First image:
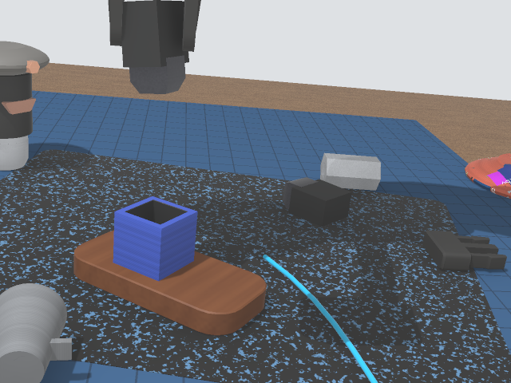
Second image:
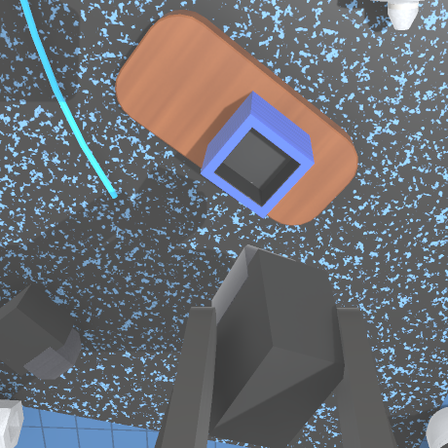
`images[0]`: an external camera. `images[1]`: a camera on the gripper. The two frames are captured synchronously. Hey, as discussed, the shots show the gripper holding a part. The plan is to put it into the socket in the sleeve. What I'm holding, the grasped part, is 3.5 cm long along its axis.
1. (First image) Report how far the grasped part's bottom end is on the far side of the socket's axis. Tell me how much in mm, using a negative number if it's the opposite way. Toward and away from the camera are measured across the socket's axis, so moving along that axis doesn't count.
+2.4
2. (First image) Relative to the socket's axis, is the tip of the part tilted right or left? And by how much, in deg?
right, 7 degrees
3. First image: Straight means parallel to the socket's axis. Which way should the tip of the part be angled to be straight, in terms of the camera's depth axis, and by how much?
Away from the camera, 7°
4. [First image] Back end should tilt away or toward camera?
toward
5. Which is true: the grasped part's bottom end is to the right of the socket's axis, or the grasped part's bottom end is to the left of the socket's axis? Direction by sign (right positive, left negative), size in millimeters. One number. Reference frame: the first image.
-1.5
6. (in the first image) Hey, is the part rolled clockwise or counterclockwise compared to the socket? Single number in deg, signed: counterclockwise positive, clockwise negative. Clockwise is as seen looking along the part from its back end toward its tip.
+12
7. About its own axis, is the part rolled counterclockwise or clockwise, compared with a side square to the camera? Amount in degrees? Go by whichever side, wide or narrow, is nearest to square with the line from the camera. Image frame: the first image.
clockwise, 27 degrees
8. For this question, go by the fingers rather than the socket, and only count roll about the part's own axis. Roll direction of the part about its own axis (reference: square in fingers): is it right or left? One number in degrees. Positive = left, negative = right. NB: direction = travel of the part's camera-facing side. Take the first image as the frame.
+27
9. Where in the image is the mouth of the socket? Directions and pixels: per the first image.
[156, 211]
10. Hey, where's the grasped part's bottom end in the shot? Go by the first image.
[159, 92]
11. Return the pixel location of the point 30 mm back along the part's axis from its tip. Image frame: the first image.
[153, 14]
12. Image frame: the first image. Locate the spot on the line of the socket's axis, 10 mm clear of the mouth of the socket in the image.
[157, 189]
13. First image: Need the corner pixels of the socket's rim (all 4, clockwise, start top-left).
[125, 211], [153, 199], [187, 211], [160, 224]
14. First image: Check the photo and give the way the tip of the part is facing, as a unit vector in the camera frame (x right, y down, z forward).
[0.03, 0.97, 0.25]
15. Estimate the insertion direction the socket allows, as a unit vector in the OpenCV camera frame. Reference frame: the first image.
[-0.10, 0.93, 0.35]
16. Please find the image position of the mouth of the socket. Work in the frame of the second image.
[257, 168]
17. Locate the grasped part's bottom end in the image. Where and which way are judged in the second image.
[258, 269]
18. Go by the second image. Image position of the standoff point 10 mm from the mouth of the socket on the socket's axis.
[256, 182]
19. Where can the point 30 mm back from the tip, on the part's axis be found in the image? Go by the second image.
[275, 379]
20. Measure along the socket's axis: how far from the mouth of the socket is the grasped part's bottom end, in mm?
50.5 mm
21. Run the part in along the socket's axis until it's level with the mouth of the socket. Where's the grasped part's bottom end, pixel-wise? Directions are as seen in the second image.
[261, 175]
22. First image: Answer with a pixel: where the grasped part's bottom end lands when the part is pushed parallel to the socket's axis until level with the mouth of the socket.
[153, 209]
